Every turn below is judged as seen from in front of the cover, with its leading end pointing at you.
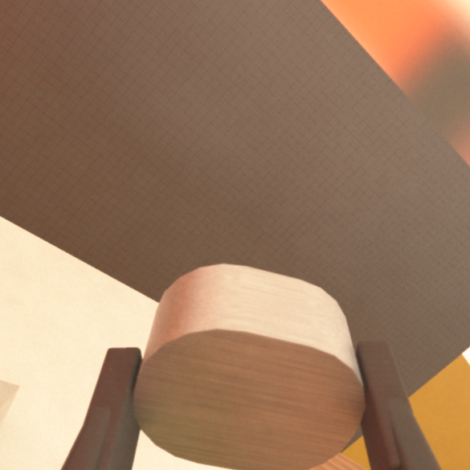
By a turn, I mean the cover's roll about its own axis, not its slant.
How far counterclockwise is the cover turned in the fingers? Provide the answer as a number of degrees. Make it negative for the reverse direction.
17.3
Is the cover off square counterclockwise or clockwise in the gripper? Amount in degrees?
17.3° counterclockwise
